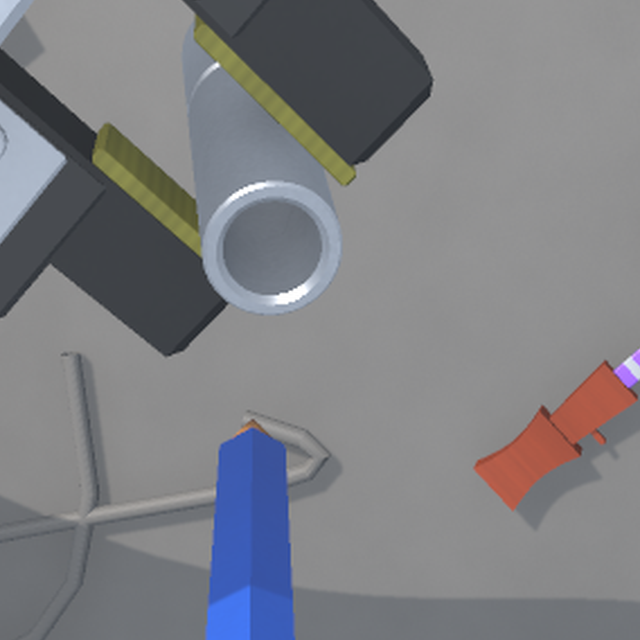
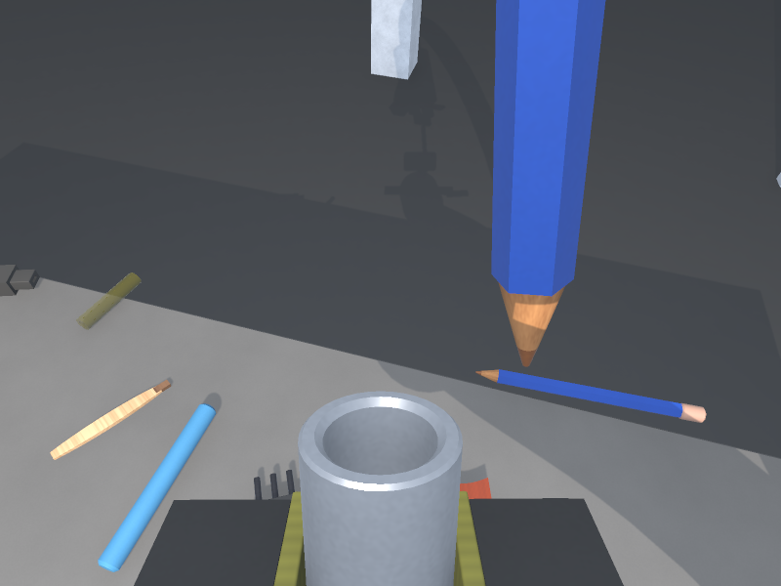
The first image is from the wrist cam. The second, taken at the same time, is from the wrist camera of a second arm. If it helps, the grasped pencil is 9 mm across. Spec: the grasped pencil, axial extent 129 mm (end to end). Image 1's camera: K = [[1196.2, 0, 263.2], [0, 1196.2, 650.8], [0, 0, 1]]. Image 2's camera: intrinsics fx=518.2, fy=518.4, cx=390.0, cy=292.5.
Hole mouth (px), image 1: (273, 252)
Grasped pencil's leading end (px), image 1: (252, 422)
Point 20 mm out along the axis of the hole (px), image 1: (290, 342)
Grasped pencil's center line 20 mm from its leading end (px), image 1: (252, 488)
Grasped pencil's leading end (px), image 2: (526, 364)
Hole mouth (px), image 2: (380, 431)
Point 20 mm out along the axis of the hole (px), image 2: (381, 235)
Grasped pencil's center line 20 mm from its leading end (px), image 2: (535, 217)
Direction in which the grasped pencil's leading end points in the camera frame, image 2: [0.09, 0.85, 0.52]
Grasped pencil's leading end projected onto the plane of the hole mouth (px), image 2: (525, 366)
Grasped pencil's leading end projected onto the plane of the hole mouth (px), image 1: (252, 421)
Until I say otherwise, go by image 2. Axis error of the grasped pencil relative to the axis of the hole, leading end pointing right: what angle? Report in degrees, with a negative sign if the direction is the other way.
+3
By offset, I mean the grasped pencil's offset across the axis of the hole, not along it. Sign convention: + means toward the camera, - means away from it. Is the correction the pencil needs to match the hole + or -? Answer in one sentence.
The correction is +.
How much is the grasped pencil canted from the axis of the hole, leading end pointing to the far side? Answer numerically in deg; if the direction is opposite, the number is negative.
+13
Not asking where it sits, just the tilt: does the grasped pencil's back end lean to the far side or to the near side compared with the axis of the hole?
Near side
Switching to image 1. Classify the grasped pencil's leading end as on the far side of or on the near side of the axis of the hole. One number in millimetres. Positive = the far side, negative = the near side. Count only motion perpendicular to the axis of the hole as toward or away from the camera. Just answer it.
+22.3
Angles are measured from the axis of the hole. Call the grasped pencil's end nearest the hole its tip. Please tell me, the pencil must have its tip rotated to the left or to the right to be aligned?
To the left.
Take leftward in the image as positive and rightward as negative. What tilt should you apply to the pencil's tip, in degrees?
3°
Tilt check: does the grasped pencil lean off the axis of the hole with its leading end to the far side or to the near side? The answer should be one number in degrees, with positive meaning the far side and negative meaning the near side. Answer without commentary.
+13
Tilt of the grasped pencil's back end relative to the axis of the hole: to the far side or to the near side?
Near side
